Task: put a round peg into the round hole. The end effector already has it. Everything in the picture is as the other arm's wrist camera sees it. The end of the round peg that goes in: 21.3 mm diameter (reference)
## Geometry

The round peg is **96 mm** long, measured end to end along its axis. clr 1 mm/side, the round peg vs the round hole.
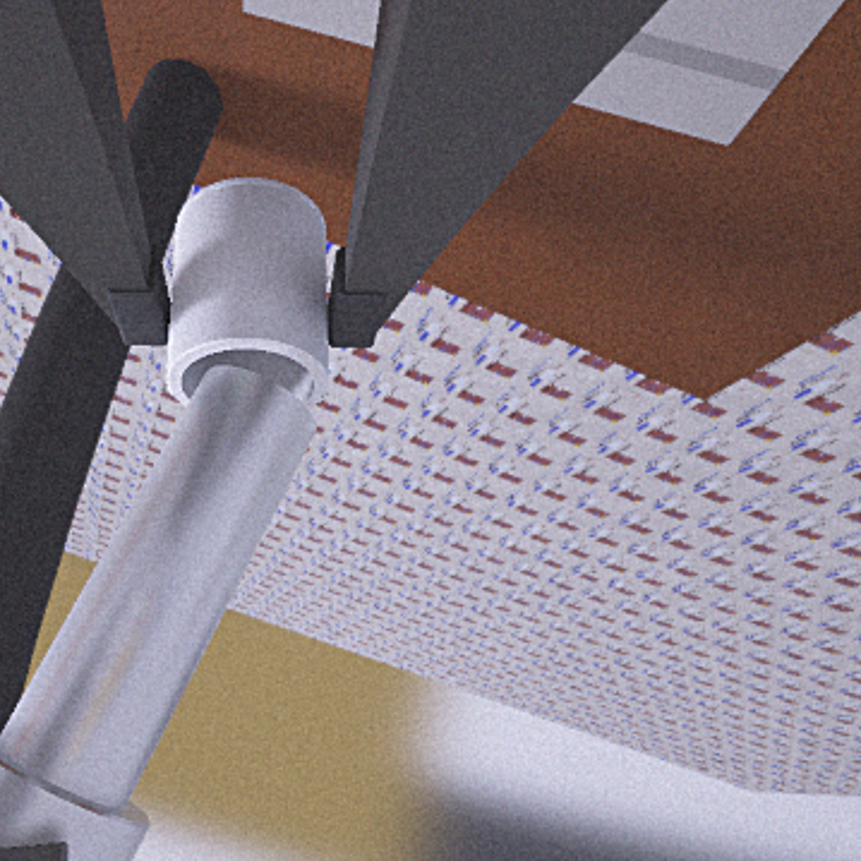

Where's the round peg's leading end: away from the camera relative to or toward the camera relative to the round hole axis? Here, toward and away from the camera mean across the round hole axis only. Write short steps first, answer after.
Tip at (260, 404), round hole at (247, 386)
Gap along the axis ≈ 4.6 mm
Pushed straight in, it lands at (260, 381)
Its miss has a component of 5.8 px toward the camera
Scale that way ≈ 2.99 px/mm
Offset = 5.8 / 2.99 = 1.9 mm
Answer: toward

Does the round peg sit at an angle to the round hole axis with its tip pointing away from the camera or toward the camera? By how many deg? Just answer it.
toward, 4 degrees

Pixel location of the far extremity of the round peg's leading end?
(260, 430)

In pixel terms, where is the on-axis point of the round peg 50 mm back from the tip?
(117, 671)

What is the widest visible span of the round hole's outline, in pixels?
133 px

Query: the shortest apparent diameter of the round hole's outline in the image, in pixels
69 px

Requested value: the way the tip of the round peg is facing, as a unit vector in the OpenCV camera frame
[0.44, -0.86, 0.25]

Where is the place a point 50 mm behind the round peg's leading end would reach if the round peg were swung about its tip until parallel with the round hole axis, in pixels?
(254, 703)
